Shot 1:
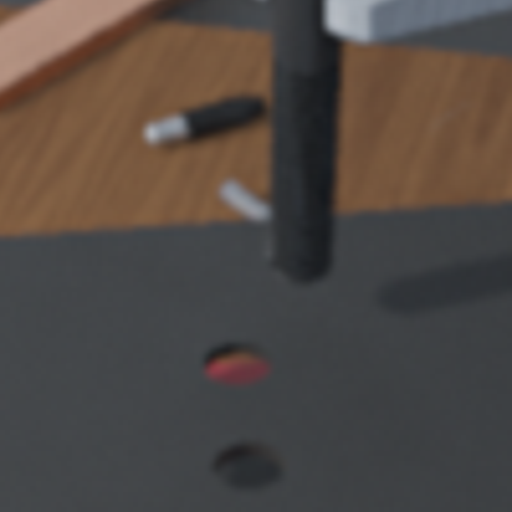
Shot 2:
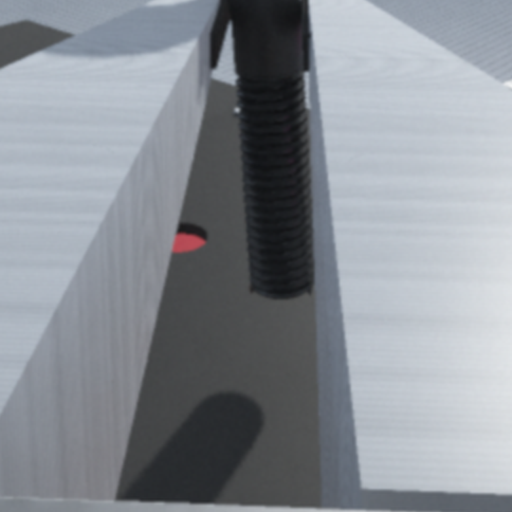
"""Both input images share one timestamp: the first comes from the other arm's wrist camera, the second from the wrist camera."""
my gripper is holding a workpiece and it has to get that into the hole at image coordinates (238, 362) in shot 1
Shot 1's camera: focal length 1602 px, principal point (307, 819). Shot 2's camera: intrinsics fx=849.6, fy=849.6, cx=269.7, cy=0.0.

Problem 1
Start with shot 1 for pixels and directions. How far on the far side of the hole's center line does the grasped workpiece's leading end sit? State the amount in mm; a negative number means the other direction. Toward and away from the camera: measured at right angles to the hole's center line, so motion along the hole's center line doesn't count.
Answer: 11.5
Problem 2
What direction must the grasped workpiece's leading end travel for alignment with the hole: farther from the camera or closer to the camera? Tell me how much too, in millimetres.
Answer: 11.5 mm closer
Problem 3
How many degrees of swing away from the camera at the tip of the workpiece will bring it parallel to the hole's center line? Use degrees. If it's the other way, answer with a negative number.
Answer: -3
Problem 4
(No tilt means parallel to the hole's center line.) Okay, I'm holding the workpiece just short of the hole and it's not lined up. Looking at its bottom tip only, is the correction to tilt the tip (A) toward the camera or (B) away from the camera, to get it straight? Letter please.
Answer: A
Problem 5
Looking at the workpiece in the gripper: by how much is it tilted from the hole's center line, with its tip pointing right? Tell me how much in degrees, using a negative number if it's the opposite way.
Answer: -3
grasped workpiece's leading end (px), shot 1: (300, 265)
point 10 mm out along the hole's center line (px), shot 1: (235, 315)
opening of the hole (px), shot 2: (280, 287)
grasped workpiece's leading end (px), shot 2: (282, 281)
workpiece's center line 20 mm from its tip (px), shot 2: (276, 177)
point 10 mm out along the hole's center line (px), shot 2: (281, 242)
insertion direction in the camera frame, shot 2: [-0.02, 0.97, 0.25]
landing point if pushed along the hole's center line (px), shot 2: (281, 341)
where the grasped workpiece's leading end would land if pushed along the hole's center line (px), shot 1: (302, 322)
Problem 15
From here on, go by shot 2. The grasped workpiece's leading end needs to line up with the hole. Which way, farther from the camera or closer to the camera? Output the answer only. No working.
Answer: farther
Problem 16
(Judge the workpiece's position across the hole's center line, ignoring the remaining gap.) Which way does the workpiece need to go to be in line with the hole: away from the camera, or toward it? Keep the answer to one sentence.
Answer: It needs to go away from the camera.
